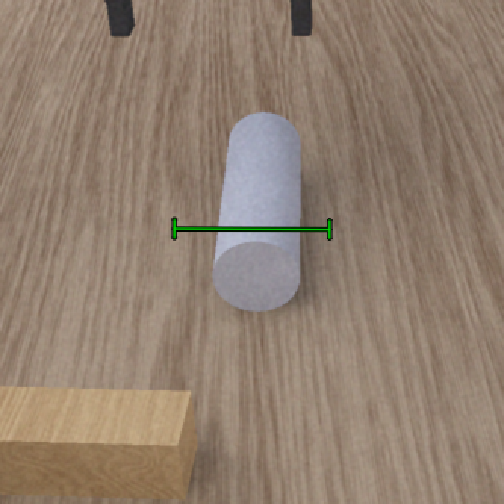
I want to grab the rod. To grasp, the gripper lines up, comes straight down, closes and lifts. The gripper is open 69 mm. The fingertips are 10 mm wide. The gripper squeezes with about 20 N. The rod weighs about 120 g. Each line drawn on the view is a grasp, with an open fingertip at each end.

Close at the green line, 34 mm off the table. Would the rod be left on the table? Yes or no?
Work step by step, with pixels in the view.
Open fingertips: (174, 228) and (329, 229)
Way in: clear.
The fingers overlap it by 4 mm from their tips.
They meet a corner or a slope.
That's too steep for friction to hold.
Answer: Yes
